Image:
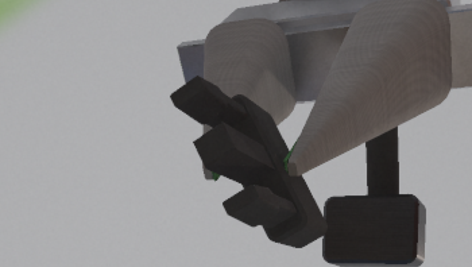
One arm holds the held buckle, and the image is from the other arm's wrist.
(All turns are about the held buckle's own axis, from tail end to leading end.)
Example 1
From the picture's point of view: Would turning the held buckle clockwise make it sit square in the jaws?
yes
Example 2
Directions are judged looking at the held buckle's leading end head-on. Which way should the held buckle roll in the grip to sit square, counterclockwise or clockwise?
clockwise
